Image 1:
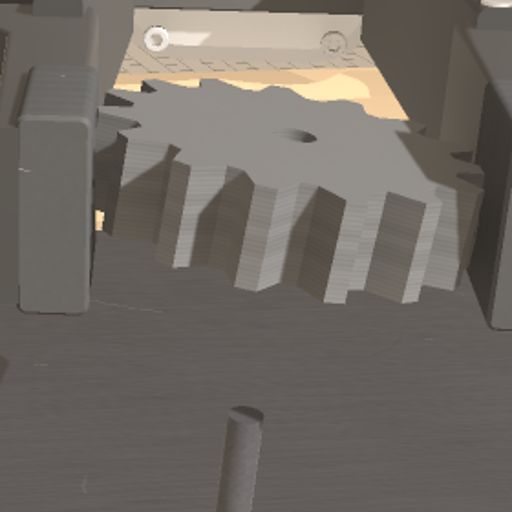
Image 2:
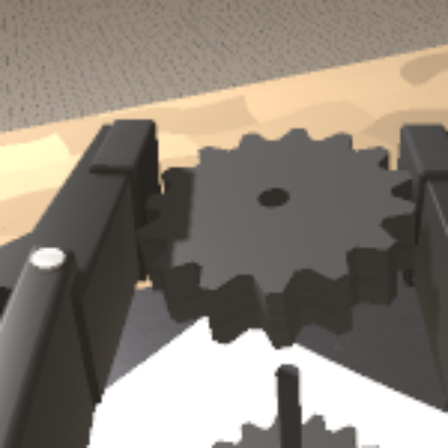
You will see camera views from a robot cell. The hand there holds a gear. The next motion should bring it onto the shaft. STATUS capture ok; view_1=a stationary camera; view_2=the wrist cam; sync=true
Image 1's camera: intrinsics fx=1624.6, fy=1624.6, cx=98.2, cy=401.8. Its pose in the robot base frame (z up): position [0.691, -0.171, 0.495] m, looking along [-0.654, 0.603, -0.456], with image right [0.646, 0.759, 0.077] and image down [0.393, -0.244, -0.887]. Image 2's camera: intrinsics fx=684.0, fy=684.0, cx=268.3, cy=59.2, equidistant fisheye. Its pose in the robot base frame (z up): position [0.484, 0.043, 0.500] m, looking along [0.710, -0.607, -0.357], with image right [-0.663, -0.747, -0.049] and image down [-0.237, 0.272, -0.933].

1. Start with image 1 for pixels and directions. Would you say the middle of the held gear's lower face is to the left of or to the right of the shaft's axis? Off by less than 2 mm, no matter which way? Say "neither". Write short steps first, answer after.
Bottom at (274, 227), shaft at (245, 414)
Gap along the axis ≈ 29.1 mm
Pushed straight on, it lands at (247, 428)
Its miss has a component of 3.6 px right
Scale that way ≈ 7.34 px/mm
Offset = 3.6 / 7.34 = 0.5 mm
So: neither
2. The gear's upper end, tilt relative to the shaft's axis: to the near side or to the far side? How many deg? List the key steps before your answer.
If it were straight, the gear would be seen about 70° from end-on
It's seen about 72° from end-on
Its upper end leans 72 - 70 = 2° to the far side, so its bottom points to the near side
So: far side, 2°
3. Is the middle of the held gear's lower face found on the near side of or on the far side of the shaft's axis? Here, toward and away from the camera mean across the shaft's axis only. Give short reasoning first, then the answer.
Image 1: bottom at (274, 227), shaft at (245, 414)
Image 2: bottom at (281, 251), shaft at (287, 372)
Let g be the gap along the axis, d the offset away from image 1's camera, and s the offset to the right in image 1
s ≈ 0.5 mm
In image 1 it looks 24.1 mm out along the axis: 0.89 g + 0.45 d = 24.1
In image 2 it looks 22.7 mm out along the axis: 0.68 g - 0.73 d + 0.1 s = 22.7
Solving: g = 29.1 mm, d = -3.9 mm
So: near side
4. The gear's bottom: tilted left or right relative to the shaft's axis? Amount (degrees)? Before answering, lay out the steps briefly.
Bottom at (274, 227)
10 mm back along its center line: (290, 152)
If it were straight, that would be at (285, 152)
The difference has a component of 5.7 px right
At about 8.04 px/mm, that's 5.7 / 8.04 = 0.7 mm
Its upper end leans asin(0.7 / 10) = 4° that way, so its bottom points left
So: left, 4°
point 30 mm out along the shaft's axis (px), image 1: (273, 210)
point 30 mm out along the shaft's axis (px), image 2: (282, 260)
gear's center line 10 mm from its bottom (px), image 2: (275, 208)
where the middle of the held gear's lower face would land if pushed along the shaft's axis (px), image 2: (287, 358)
